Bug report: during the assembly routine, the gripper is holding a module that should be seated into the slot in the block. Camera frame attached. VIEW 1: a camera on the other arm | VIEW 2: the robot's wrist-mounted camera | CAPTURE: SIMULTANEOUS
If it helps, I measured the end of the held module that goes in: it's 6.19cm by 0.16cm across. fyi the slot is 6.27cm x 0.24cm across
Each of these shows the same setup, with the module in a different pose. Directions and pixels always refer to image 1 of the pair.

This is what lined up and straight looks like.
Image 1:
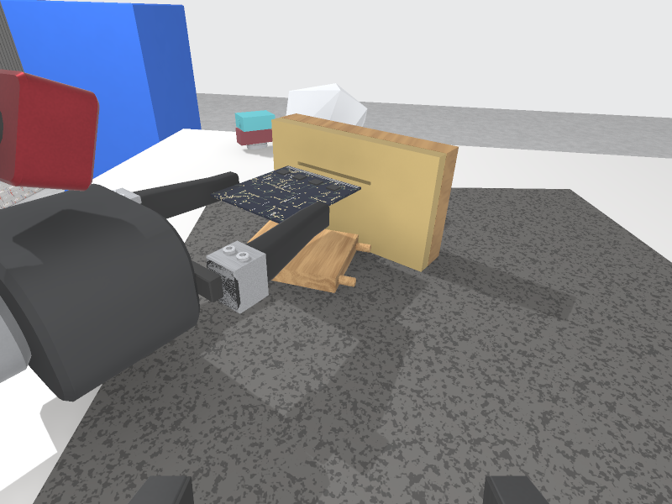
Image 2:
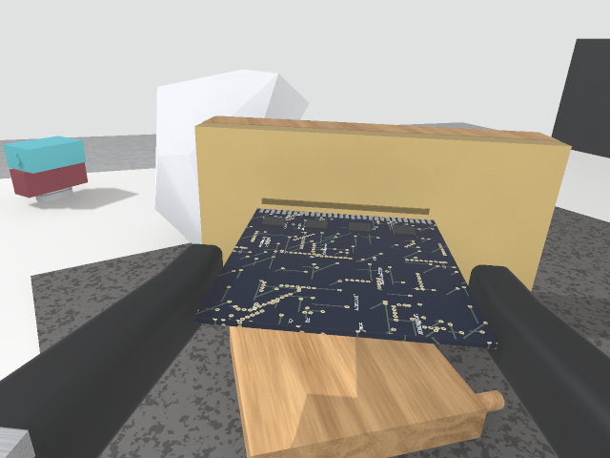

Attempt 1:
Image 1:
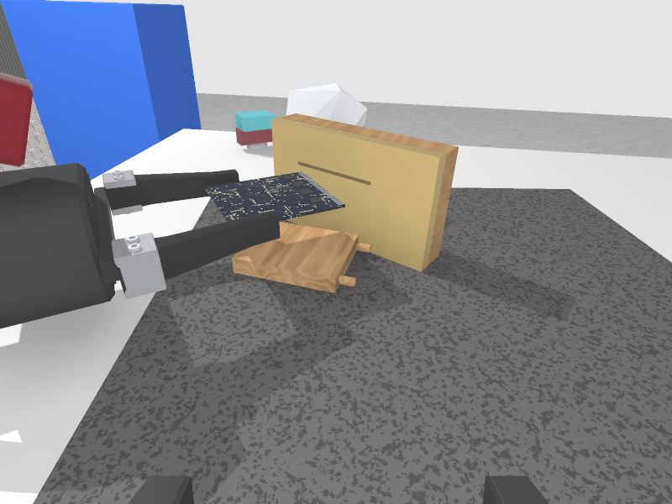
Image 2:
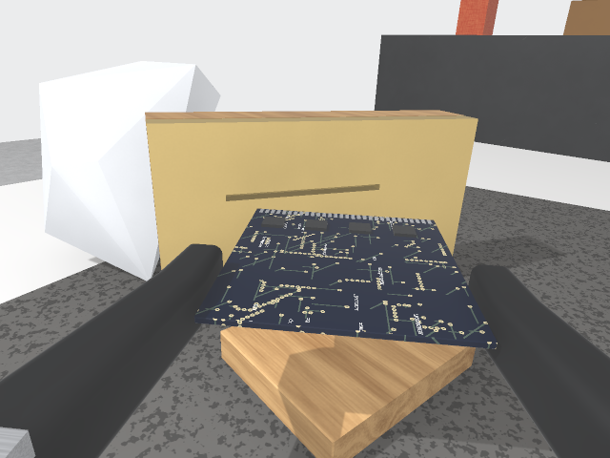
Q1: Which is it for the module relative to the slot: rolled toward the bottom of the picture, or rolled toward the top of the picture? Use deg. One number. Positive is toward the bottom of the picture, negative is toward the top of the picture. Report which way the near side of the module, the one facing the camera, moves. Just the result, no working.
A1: 0
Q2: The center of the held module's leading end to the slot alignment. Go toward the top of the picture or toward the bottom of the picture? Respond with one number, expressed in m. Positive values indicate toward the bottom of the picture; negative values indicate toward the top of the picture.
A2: -0.0063
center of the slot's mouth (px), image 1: (332, 172)

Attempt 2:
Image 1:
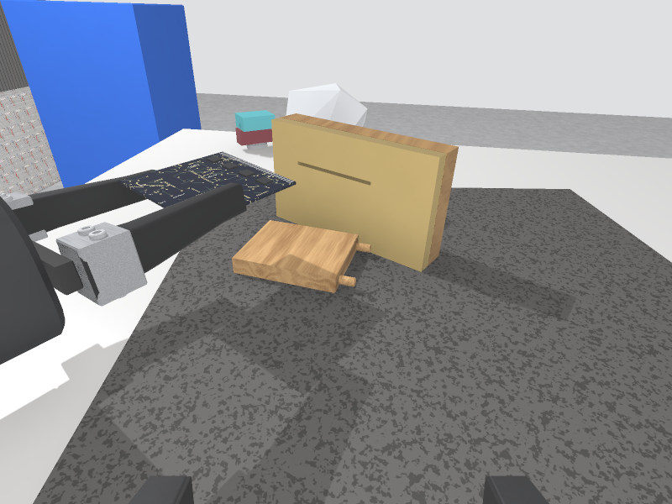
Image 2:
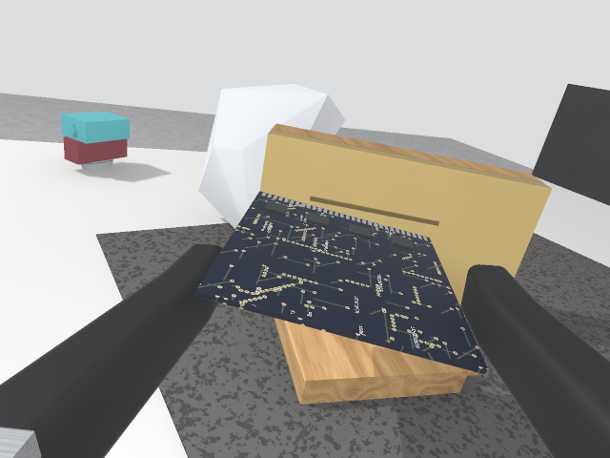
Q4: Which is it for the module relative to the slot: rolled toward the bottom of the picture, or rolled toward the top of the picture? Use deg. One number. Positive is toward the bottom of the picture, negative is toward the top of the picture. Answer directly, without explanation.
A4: 4
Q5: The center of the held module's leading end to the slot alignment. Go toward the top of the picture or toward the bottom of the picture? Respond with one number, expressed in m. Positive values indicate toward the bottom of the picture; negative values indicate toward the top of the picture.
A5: 0.0202
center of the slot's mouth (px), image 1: (332, 172)

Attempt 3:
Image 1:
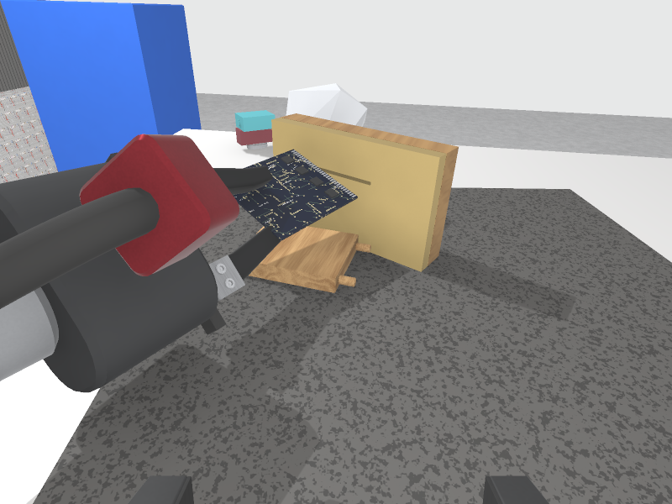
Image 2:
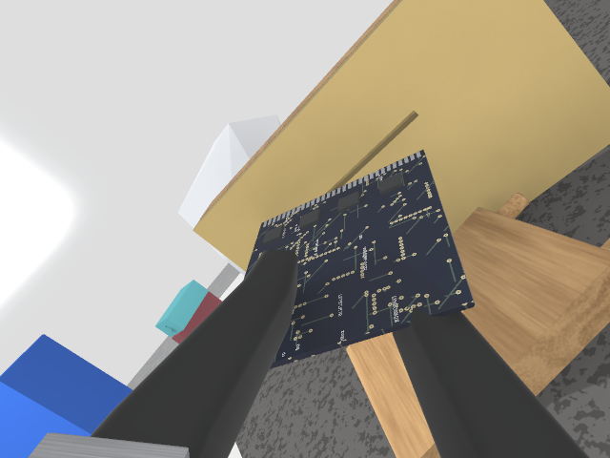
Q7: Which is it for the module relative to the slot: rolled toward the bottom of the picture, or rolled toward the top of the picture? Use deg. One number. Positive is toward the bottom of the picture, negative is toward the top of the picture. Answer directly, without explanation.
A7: 18
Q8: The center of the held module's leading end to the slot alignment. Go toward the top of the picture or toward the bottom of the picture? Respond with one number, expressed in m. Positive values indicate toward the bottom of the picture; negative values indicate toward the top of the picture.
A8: 0.0020
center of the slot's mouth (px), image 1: (332, 172)

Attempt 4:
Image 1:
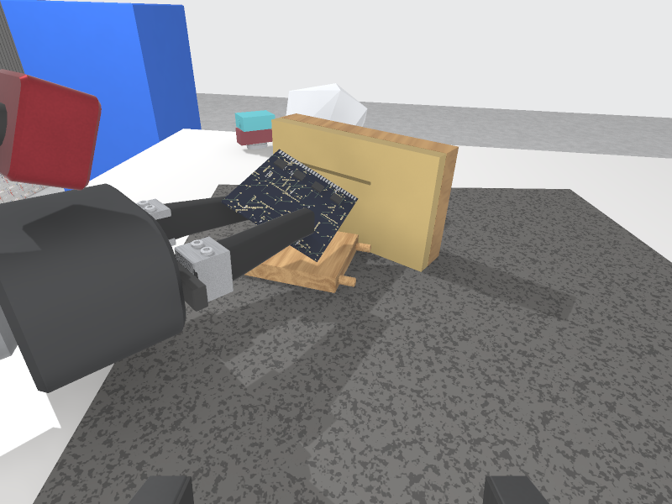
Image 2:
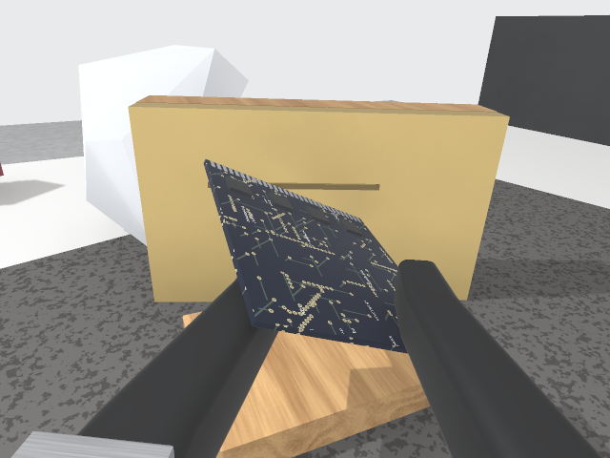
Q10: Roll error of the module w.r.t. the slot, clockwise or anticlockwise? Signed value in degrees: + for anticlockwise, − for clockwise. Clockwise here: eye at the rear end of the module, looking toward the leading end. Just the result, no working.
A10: -27
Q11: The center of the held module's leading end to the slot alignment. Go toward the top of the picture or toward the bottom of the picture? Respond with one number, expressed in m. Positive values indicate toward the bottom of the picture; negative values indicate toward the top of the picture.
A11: 0.0024
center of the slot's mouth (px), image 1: (332, 172)

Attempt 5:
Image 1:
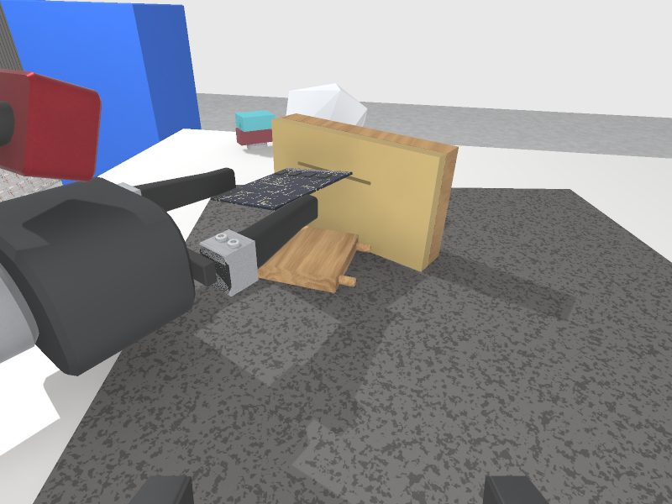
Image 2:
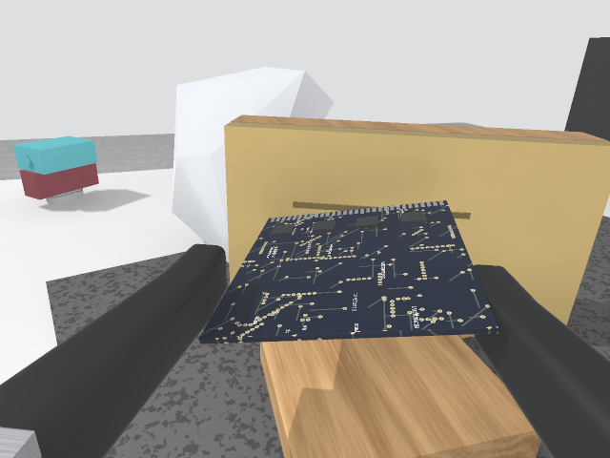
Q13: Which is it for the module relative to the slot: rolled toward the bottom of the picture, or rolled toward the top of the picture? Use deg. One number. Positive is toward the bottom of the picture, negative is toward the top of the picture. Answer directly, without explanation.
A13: -12
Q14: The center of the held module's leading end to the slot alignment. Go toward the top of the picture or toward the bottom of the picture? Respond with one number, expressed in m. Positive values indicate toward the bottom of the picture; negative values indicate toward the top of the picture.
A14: 0.0049
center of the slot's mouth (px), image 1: (332, 172)
